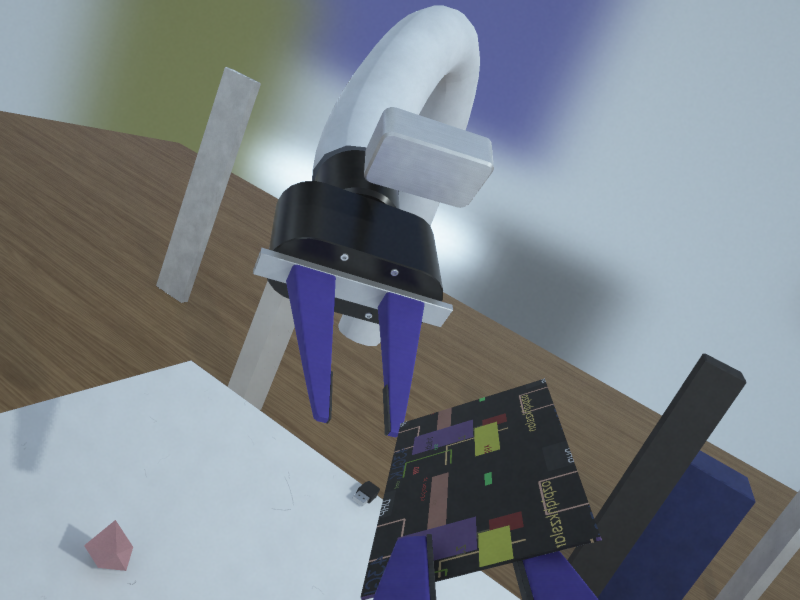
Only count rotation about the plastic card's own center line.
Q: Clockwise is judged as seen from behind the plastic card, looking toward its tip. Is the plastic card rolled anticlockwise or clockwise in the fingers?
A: anticlockwise

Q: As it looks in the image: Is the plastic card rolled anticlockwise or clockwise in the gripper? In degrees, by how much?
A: 17° anticlockwise

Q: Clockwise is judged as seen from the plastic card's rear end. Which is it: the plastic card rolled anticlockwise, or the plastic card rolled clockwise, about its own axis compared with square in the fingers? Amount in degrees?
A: 17° anticlockwise
